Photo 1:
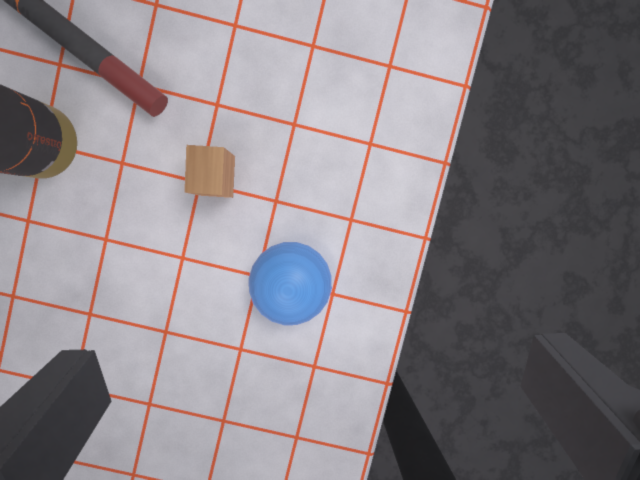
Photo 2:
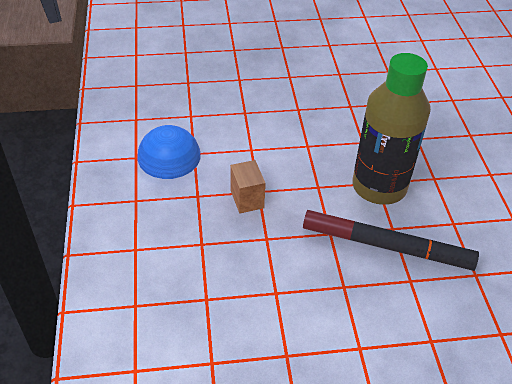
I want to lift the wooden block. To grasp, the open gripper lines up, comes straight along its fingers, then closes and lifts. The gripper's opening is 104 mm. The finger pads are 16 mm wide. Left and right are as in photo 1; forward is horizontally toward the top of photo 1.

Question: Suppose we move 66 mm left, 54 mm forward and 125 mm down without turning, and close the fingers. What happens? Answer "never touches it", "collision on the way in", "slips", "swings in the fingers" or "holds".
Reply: never touches it
